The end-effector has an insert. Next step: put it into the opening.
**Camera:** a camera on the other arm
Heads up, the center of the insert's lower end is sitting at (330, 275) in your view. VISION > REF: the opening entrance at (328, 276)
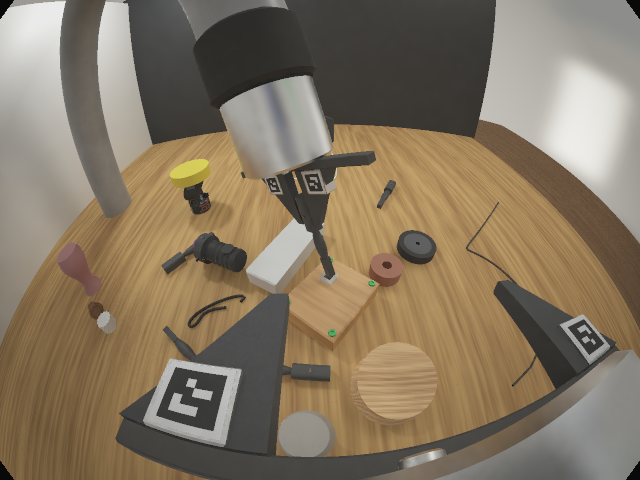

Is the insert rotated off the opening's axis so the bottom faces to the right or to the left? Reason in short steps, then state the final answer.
Bottom at (330, 275)
50 mm back along its center line: (313, 226)
If it were straight, that would be at (333, 232)
The difference has a component of 19.8 px to the left
At about 1.32 px/mm, that's 19.8 / 1.32 = 15.0 mm
Its tail end leans asin(15.0 / 50) = 17° that way, so its bottom points to the right
=> right
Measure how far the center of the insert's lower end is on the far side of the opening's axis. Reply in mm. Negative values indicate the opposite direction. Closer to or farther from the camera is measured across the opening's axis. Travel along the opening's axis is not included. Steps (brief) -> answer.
Bottom at (330, 275), opening at (328, 276)
Gap along the axis ≈ 1.4 mm
Pushed straight in, it lands at (330, 276)
Its miss has a component of 0.1 px further from the camera
Scale that way ≈ 0.88 px/mm
Offset = 0.1 / 0.88 = 0.1 mm
=> +0.1
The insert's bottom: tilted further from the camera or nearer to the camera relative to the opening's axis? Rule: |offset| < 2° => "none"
nearer
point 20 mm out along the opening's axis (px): (329, 261)
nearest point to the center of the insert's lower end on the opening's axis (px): (328, 275)
